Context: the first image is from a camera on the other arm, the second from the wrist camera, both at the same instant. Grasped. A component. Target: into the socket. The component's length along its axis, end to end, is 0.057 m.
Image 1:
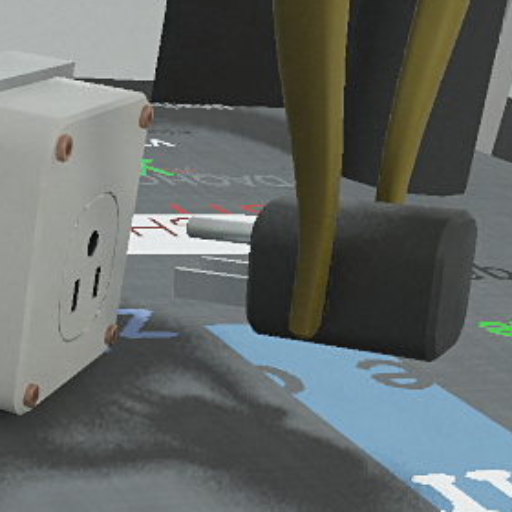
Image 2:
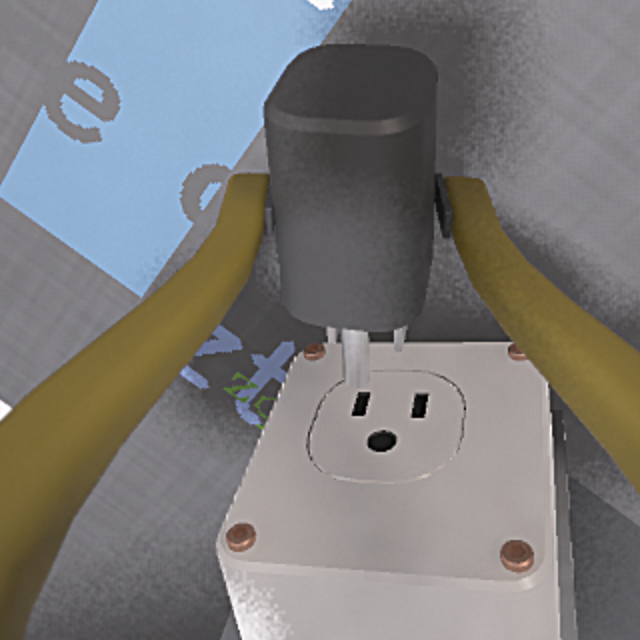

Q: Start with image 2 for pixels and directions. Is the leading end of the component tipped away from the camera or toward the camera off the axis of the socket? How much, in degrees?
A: 10.5° away

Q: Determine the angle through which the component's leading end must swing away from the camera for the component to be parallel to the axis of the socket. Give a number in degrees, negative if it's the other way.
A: -10.5

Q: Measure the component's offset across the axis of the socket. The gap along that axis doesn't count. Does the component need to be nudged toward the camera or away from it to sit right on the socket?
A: Away from it

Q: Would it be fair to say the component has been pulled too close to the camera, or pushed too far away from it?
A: pulled
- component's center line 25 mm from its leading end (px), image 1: [296, 266]
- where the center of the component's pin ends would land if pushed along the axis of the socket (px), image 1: [94, 231]

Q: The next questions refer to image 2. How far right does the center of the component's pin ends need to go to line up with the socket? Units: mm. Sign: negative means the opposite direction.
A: 2.4

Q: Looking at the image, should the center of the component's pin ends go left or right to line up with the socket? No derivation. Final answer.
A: right
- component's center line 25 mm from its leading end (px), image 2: [358, 250]
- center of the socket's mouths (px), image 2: [386, 421]
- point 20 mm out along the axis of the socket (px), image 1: [170, 288]
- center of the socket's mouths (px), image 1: [89, 268]

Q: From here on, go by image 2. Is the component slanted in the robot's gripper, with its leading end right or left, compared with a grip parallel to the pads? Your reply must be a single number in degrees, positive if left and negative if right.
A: -3.5
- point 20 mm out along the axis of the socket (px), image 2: [372, 340]
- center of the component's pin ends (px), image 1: [188, 253]
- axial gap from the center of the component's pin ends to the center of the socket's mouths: 22.6 mm
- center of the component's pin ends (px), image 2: [362, 356]
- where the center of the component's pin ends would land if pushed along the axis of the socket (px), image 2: [379, 451]

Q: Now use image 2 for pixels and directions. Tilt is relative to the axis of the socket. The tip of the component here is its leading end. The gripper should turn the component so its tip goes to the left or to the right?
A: So the tip goes to the right.

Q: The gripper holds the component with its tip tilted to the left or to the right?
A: The tip is tilted to the left.

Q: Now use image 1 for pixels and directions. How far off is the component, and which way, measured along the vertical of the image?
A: 8.4 mm toward the top

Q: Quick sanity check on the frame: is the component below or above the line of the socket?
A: Above

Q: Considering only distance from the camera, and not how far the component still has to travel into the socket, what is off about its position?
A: It is too close to the camera

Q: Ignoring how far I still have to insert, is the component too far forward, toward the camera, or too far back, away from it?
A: It's too far forward.
